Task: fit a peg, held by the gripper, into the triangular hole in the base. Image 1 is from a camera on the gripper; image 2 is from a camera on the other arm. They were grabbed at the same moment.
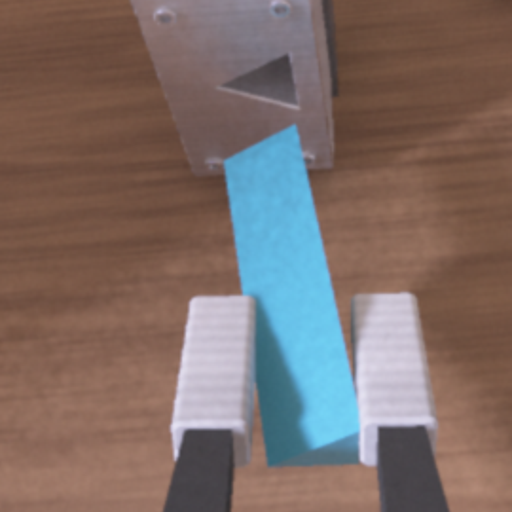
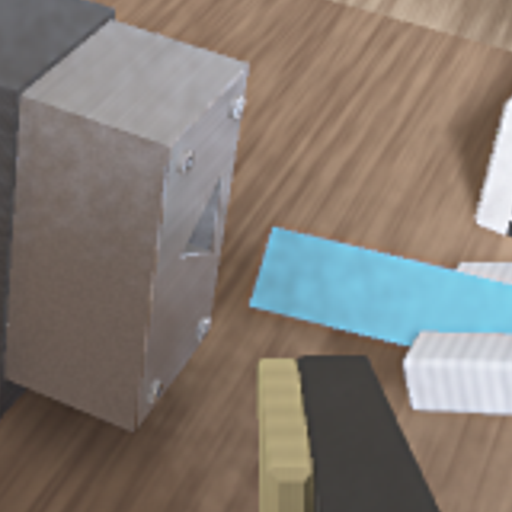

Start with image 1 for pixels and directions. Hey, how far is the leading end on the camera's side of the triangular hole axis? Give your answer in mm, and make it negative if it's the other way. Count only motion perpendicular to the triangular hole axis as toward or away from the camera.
-6.4
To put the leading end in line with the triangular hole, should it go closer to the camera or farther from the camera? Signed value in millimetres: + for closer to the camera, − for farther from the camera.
6.4
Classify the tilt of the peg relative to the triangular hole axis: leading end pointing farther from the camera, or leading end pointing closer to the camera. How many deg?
Farther, 2°
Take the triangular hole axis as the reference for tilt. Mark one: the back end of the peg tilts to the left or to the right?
right
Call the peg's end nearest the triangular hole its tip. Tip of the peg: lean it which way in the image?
Right
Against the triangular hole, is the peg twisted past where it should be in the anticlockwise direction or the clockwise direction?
clockwise
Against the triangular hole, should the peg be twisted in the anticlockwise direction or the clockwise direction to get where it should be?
anticlockwise
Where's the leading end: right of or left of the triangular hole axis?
Right
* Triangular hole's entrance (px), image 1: [268, 84]
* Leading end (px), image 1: [272, 152]
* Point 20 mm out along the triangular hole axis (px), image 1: [266, 175]
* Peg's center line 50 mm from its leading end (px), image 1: [326, 436]
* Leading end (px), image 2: [260, 278]
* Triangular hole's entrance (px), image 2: [205, 226]
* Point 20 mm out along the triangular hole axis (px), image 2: [314, 266]
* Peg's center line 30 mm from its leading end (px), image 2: [434, 321]
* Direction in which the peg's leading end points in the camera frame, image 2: [-0.96, -0.22, 0.19]
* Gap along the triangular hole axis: 11.2 mm
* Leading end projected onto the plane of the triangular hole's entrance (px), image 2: [201, 256]
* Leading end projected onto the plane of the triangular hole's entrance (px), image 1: [273, 104]
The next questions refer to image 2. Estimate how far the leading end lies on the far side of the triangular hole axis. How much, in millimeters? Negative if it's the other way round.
4.0
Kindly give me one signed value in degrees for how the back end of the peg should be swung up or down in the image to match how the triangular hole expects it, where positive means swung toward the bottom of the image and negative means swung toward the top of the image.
+6°
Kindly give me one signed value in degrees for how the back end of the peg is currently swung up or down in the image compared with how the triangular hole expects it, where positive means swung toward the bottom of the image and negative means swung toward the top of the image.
-6°
